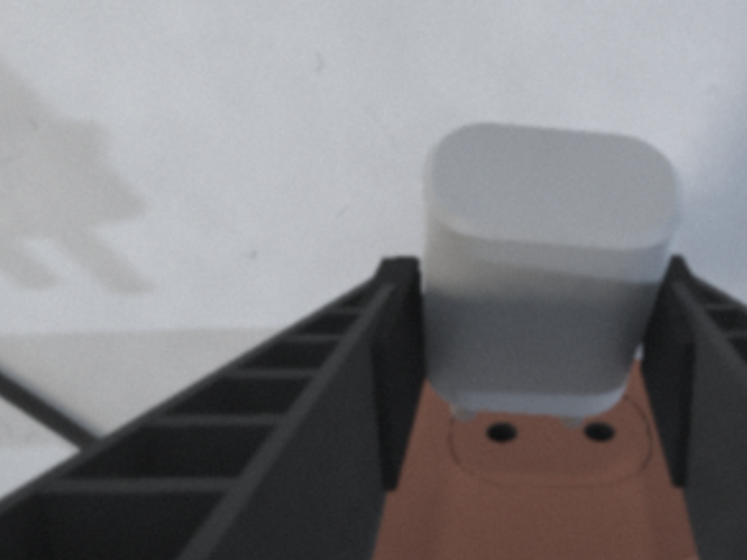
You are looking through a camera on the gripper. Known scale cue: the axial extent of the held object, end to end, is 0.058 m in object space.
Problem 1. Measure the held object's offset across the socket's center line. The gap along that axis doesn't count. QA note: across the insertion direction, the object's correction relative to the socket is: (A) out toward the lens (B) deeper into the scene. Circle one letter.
B

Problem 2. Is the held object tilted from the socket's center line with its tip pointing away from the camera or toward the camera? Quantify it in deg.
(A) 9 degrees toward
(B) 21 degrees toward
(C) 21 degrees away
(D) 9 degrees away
C

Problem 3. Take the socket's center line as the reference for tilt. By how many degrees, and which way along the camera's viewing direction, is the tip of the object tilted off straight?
21° away from the camera

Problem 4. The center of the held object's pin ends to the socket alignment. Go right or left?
right

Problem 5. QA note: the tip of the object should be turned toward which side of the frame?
Right
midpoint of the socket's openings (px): (550, 432)
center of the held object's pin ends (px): (518, 415)
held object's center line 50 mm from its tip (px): (548, 223)
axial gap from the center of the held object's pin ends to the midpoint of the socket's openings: 11.7 mm
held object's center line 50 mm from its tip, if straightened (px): (523, 146)
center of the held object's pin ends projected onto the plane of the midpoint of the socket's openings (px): (516, 465)
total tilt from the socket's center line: 22 degrees
